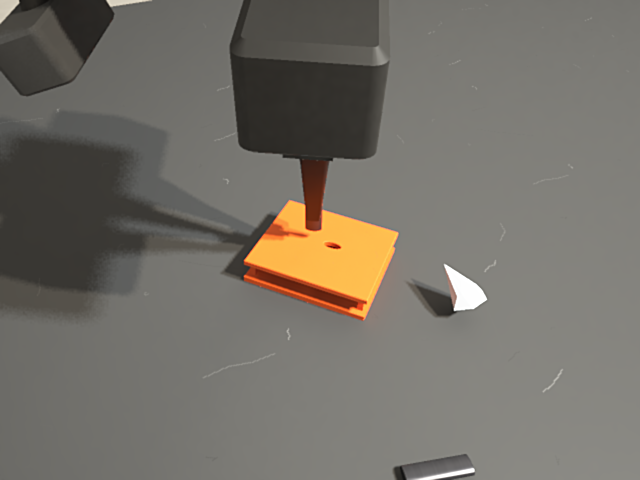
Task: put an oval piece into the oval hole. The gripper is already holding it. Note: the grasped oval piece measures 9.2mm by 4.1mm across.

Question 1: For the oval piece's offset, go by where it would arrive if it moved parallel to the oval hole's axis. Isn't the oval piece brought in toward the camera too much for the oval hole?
No
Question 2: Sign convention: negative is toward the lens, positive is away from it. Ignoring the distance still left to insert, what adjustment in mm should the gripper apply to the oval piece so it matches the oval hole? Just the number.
-3
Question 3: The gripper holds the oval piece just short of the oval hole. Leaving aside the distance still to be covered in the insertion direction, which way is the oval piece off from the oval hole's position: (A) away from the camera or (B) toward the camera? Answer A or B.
A
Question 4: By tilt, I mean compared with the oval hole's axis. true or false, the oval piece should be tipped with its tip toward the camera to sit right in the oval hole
true
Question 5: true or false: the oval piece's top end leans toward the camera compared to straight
true
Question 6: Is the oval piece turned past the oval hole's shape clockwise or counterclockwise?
counterclockwise
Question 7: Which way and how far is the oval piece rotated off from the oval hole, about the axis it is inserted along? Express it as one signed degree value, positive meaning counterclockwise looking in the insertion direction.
+18°
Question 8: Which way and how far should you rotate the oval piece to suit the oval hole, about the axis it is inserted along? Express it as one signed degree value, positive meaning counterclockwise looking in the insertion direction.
-18°
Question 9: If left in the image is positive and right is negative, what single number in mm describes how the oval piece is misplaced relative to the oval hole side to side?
+11 mm
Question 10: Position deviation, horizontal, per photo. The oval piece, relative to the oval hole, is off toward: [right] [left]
Left
